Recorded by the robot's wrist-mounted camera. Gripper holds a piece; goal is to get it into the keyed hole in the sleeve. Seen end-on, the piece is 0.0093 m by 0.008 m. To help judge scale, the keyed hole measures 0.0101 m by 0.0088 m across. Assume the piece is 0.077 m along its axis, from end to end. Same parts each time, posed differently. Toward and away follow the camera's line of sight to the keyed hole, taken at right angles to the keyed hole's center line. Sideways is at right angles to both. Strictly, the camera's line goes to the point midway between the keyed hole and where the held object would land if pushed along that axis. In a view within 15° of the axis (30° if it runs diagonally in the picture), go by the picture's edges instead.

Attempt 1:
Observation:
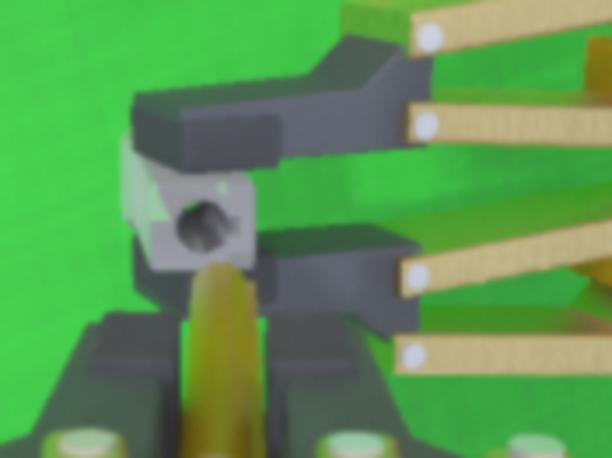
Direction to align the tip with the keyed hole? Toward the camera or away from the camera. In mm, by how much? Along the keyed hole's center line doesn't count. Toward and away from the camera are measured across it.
toward, 4 mm
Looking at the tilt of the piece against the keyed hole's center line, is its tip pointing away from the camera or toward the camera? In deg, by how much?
away, 4°
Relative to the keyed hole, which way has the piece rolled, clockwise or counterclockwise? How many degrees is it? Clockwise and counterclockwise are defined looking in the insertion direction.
0°

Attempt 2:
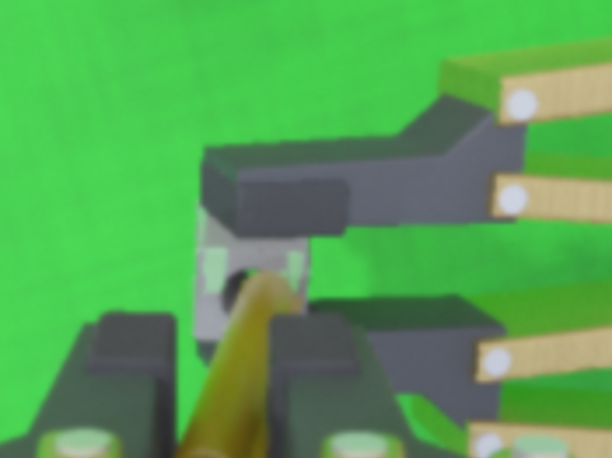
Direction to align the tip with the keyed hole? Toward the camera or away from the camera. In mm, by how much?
away, 1 mm
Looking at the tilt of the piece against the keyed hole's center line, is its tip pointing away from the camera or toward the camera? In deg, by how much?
away, 1°
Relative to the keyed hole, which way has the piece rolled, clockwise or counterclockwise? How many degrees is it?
clockwise, 6°

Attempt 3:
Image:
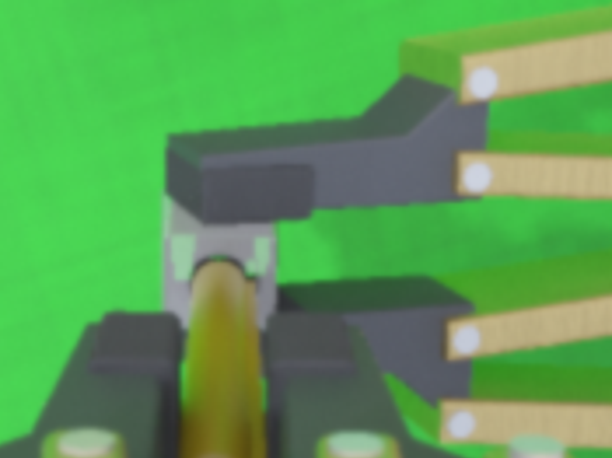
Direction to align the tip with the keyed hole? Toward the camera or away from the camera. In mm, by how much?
0 mm
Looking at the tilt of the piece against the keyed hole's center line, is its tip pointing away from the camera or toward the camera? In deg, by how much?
0°
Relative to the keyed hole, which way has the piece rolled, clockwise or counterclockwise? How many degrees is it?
0°

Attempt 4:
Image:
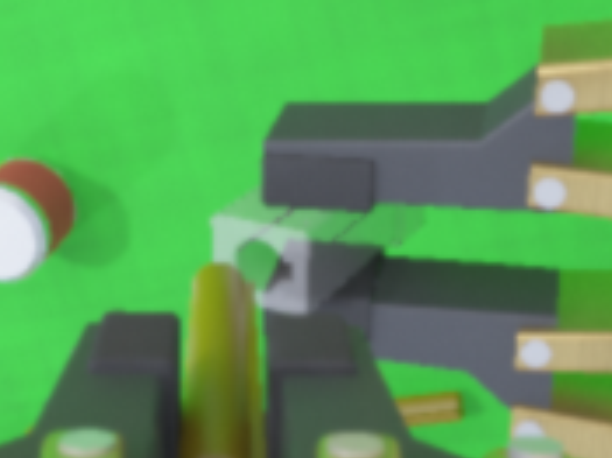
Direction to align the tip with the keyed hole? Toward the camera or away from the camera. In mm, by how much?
away, 2 mm
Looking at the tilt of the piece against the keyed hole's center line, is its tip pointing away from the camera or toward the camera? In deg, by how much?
away, 28°
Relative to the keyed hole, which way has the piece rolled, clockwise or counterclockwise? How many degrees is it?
counterclockwise, 1°

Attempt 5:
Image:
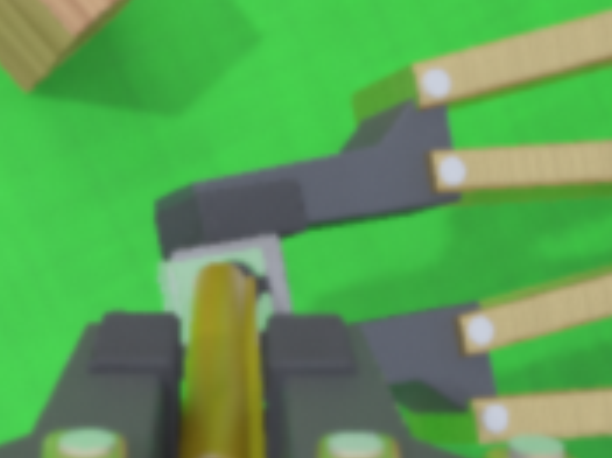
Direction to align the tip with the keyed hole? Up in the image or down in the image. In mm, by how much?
0 mm
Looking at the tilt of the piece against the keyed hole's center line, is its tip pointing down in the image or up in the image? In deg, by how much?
up, 18°
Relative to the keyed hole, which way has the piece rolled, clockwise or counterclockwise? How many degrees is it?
clockwise, 2°

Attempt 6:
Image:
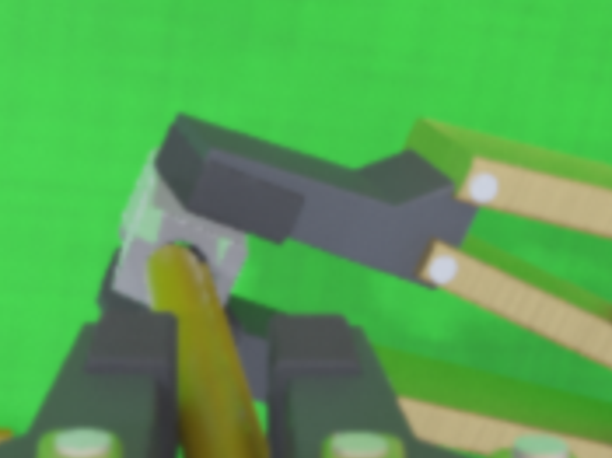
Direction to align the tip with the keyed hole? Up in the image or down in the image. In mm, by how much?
down, 2 mm
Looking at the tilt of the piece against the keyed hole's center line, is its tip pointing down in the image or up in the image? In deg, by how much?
up, 3°
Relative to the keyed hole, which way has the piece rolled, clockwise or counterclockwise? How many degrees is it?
counterclockwise, 23°

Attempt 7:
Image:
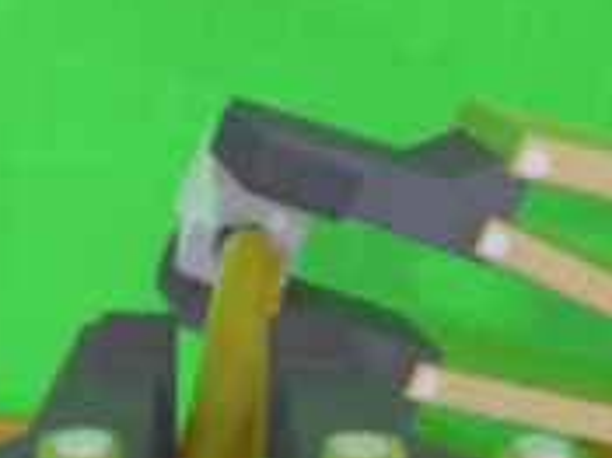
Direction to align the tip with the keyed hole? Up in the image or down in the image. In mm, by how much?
down, 2 mm
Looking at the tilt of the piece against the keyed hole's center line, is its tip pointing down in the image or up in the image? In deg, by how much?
up, 5°
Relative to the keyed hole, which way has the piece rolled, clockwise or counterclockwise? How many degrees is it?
counterclockwise, 22°

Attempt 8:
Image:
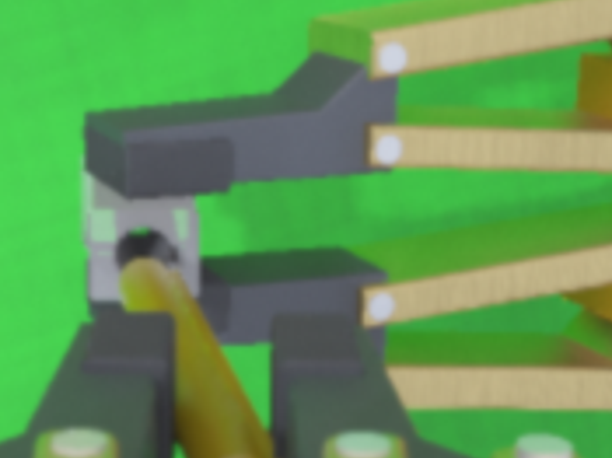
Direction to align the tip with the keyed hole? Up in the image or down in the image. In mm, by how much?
up, 2 mm
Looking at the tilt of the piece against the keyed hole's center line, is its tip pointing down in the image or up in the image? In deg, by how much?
0°
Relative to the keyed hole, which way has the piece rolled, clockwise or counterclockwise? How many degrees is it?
counterclockwise, 13°
